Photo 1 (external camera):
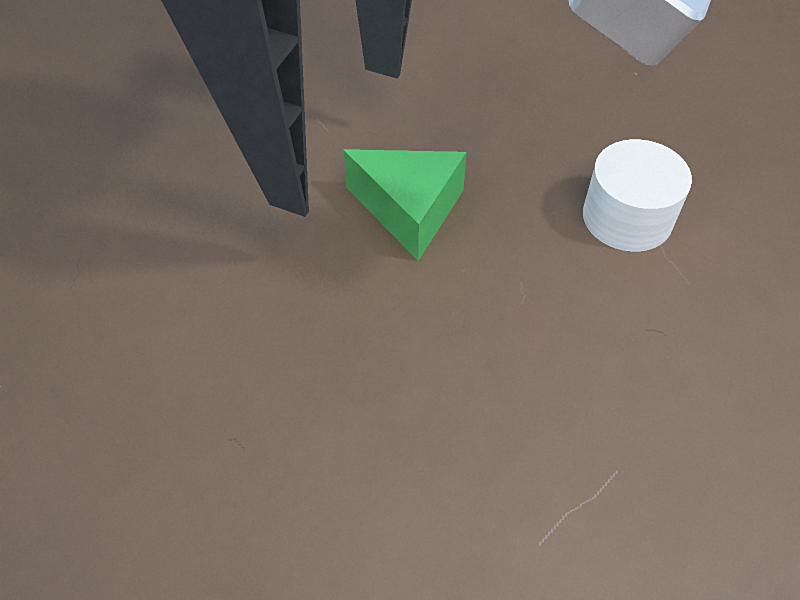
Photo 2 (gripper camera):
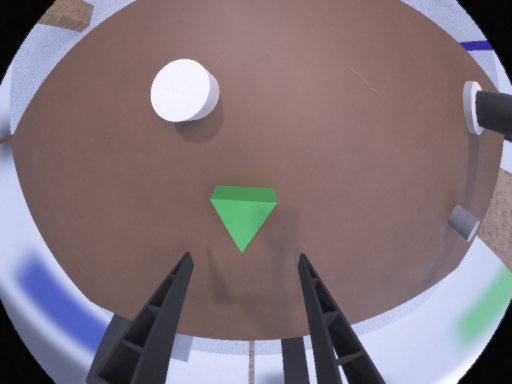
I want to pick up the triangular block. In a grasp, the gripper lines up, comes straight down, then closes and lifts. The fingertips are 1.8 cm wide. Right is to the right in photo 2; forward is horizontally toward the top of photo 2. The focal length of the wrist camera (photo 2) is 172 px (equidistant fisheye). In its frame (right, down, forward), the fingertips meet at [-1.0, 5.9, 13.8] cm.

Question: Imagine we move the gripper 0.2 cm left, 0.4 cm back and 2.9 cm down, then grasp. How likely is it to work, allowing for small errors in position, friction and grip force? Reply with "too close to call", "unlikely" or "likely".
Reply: too close to call

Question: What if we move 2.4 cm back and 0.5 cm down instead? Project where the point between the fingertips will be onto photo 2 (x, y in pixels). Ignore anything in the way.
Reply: [245, 274]

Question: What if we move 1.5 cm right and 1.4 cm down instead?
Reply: [261, 250]
